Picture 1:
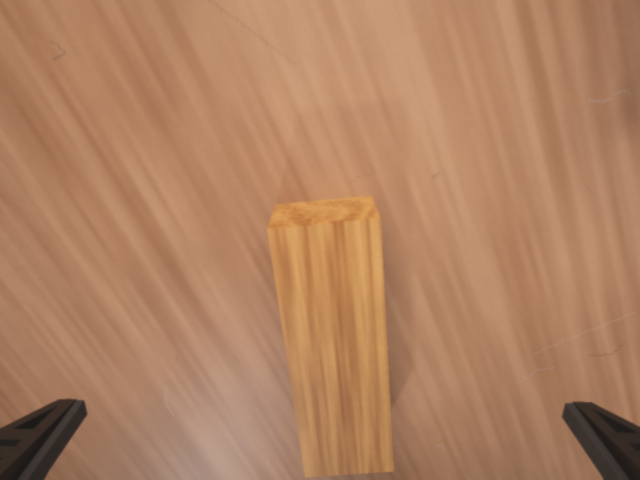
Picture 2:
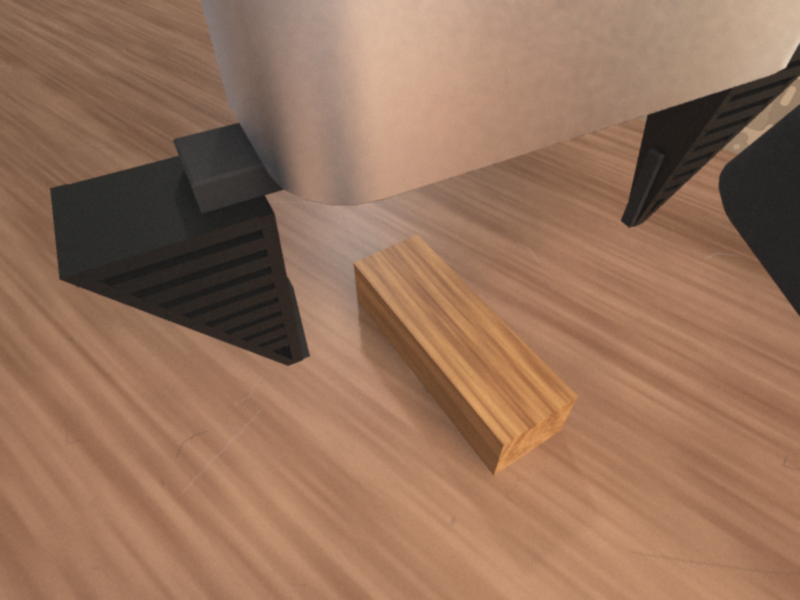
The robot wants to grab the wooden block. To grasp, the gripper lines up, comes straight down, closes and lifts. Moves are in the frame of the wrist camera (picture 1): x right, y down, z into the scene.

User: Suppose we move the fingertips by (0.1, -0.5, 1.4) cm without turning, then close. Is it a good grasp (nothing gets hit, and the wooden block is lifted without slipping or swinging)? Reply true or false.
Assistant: false
